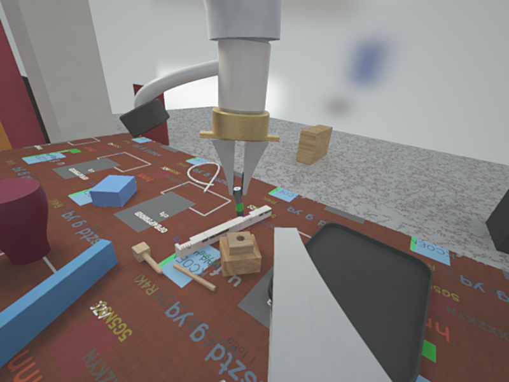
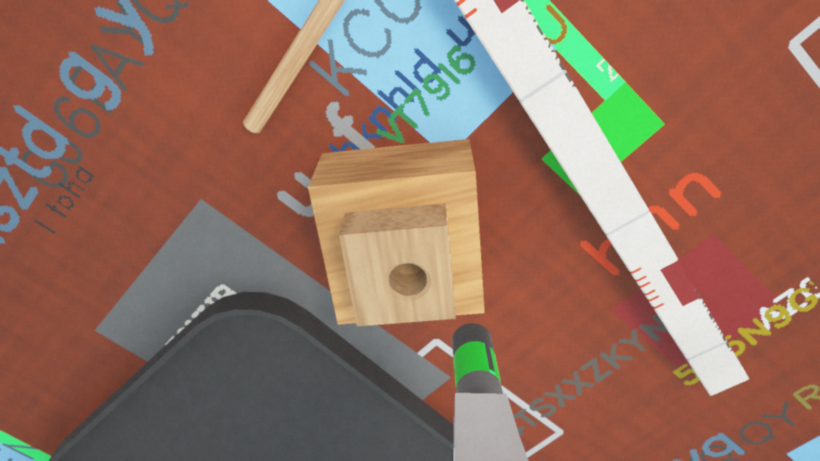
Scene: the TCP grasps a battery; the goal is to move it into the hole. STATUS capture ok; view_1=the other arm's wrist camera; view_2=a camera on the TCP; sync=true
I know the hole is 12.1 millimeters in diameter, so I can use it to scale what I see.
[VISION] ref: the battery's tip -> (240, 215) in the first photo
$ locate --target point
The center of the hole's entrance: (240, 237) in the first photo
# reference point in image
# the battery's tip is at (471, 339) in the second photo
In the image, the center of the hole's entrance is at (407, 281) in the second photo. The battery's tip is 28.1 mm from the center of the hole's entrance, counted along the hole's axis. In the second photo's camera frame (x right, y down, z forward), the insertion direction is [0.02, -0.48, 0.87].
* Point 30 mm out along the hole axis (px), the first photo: (241, 220)
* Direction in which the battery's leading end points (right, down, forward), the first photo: [0.07, 0.87, 0.49]
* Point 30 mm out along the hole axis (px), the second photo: (405, 345)
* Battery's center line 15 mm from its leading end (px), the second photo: (476, 372)
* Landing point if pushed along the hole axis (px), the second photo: (464, 280)
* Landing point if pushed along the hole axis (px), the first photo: (239, 230)
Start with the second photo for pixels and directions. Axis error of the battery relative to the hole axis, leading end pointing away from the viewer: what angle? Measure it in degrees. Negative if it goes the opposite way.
9
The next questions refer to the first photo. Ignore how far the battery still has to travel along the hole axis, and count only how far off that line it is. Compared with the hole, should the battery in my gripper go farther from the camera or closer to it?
It should go closer to the camera.
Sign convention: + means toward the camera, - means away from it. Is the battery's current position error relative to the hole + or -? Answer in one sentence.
The error is -.
